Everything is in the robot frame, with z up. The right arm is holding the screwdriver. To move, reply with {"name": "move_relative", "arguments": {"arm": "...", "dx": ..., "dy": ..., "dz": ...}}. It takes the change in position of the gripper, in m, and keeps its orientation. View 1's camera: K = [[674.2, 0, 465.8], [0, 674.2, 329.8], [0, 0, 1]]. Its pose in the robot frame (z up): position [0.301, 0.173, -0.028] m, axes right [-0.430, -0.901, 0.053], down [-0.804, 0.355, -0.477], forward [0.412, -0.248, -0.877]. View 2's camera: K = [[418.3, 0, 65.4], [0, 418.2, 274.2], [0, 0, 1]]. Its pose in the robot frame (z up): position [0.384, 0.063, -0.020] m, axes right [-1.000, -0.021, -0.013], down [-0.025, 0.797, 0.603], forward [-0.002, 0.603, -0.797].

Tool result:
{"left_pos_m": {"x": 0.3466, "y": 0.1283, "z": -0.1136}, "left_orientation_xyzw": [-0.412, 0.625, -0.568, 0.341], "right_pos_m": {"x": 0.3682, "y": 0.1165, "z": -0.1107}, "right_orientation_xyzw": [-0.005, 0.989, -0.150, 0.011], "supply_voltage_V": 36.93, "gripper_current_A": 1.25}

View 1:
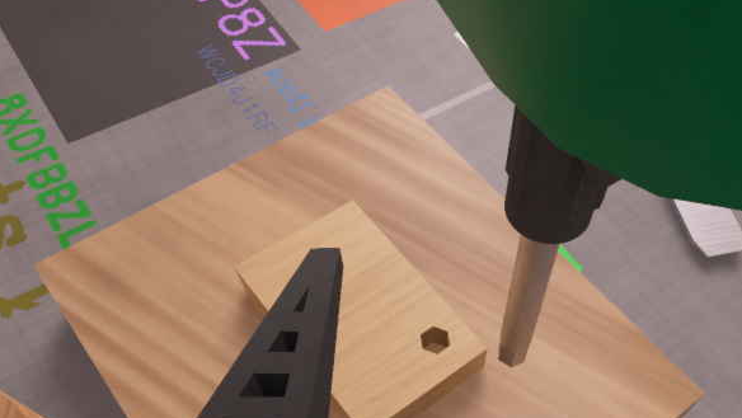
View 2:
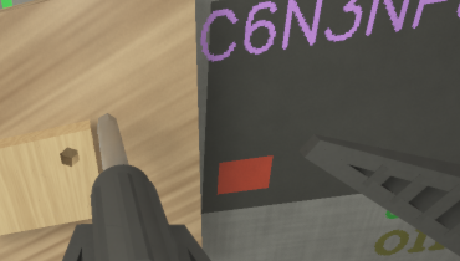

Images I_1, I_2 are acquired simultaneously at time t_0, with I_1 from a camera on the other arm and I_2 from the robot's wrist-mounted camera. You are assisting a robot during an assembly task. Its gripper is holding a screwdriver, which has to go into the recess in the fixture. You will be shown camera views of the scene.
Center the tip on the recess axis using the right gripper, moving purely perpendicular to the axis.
{"name": "move_relative", "arguments": {"arm": "right", "dx": 0.0149, "dy": 0.0167, "dz": 0.0000}}

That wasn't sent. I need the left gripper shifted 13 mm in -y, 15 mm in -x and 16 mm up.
{"name": "move_relative", "arguments": {"arm": "left", "dx": -0.0150, "dy": -0.0130, "dz": 0.0160}}
